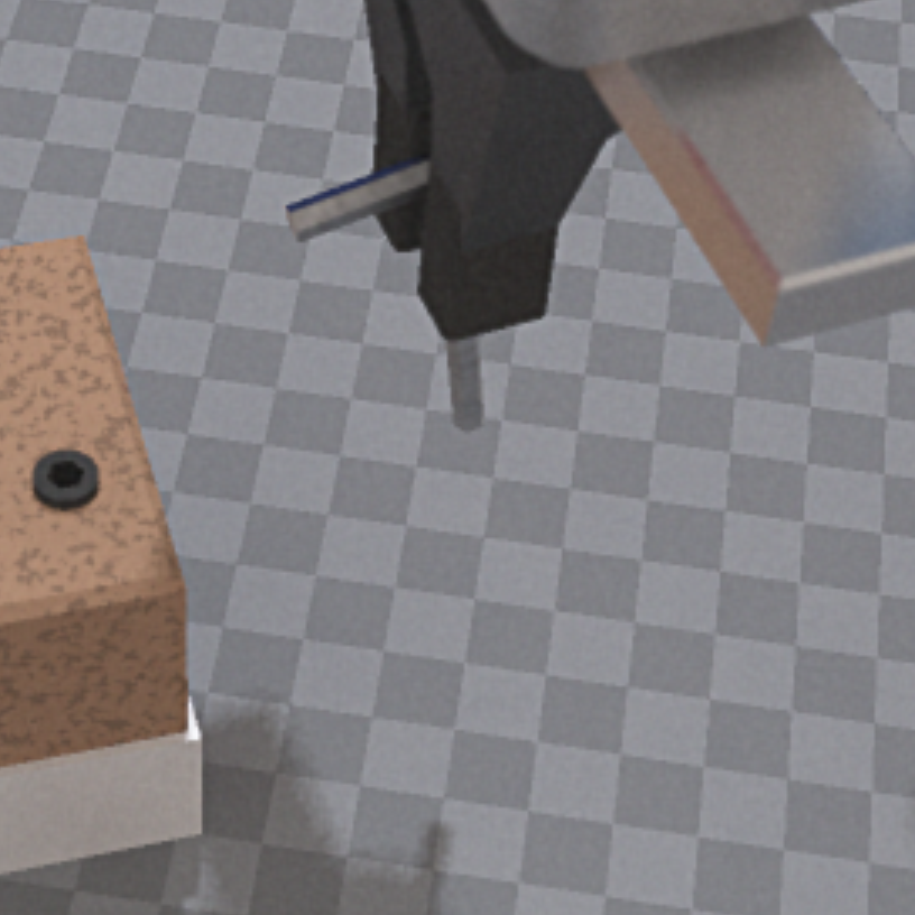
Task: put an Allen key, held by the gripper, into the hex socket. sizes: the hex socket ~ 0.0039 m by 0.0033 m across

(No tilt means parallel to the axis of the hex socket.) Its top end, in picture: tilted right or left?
left
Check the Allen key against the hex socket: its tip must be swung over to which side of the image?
Left
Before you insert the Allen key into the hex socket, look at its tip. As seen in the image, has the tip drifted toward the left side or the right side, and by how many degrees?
The right side, 7 degrees
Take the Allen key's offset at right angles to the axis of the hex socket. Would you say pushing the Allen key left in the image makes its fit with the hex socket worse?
No
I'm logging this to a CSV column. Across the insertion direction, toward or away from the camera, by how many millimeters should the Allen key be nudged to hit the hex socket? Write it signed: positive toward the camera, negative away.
8.6
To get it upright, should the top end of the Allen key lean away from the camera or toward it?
away
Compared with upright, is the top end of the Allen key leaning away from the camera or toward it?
toward
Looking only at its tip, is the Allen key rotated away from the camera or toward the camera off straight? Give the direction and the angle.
Away from the camera, 10°
